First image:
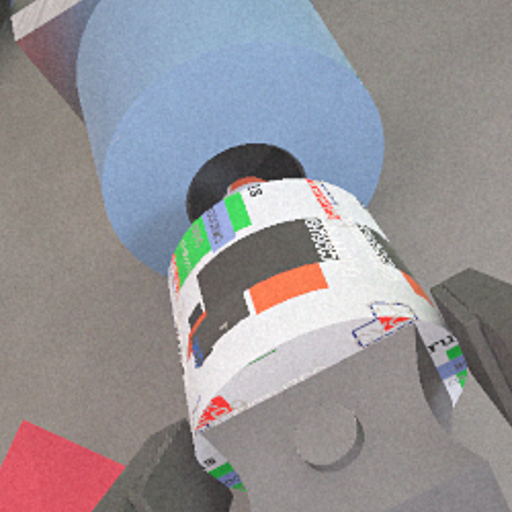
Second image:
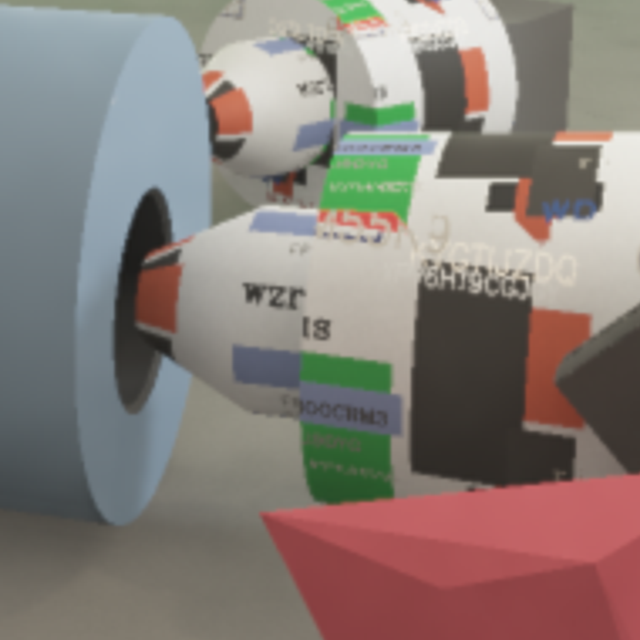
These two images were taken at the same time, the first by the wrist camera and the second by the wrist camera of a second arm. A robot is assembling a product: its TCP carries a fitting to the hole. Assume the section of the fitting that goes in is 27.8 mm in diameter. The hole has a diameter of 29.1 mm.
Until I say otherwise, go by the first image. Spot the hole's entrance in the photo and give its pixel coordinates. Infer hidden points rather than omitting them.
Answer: (248, 197)

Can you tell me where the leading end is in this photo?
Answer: (247, 197)

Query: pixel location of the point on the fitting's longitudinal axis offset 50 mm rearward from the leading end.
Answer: (307, 347)

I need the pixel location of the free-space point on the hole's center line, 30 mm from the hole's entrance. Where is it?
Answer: (282, 281)

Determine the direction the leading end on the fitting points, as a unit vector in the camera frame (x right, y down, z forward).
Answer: [-0.31, -0.77, 0.56]

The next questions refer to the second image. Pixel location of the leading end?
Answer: (148, 296)

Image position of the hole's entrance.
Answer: (145, 300)

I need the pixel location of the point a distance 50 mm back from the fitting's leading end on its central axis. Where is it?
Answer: (523, 336)

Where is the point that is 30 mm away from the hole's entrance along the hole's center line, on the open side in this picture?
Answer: (364, 324)

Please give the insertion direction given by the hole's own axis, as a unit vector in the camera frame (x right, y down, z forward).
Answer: [-0.95, -0.07, 0.31]

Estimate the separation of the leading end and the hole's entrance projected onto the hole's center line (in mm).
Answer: 0.5 mm

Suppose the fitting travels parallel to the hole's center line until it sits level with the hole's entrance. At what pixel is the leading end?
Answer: (144, 296)

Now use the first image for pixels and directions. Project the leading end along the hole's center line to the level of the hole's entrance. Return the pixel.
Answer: (246, 196)

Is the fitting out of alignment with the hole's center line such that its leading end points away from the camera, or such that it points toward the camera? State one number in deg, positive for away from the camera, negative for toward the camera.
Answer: 0

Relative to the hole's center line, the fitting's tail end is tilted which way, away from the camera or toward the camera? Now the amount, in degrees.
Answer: 0°
